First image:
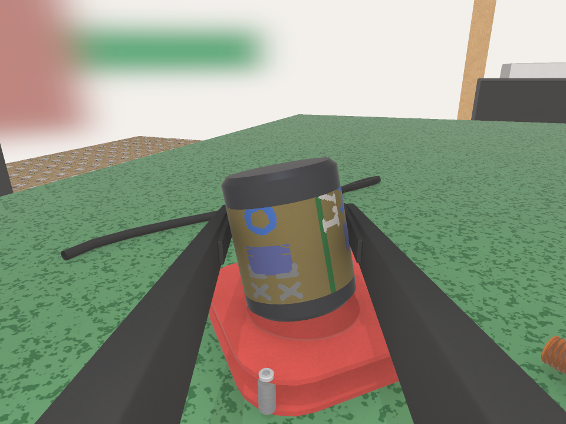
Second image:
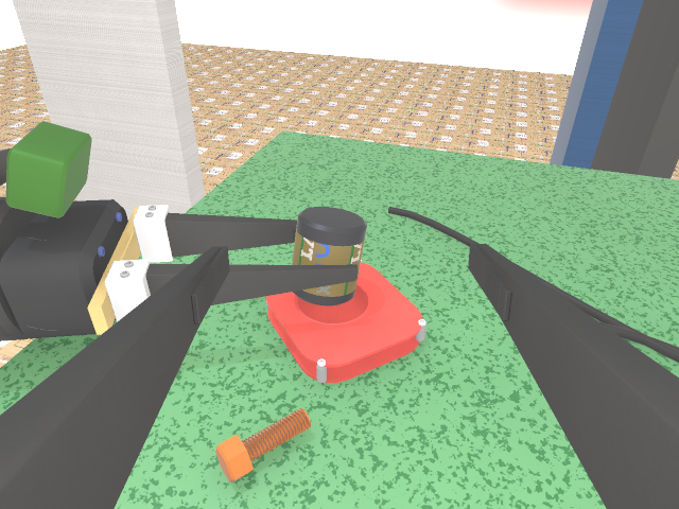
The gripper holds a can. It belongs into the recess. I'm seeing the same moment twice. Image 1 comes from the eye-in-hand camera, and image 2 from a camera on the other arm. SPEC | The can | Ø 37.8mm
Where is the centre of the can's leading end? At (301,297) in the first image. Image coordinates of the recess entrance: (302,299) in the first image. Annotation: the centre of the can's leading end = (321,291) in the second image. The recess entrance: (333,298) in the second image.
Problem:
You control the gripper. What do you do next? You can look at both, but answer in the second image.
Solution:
Tilt the can's top 8 deg to the left and 11 deg nearer to the camera, pivoting on its leading end. Move the can 6.6 mm to the right. Then guide it straight in.
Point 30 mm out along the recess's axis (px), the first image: (303,224)
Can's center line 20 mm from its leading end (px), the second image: (326,259)
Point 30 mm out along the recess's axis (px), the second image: (333,255)
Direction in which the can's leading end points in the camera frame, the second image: [-0.15, 0.91, 0.38]
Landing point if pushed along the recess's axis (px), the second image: (321,298)
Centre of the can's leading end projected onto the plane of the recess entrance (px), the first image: (301,310)
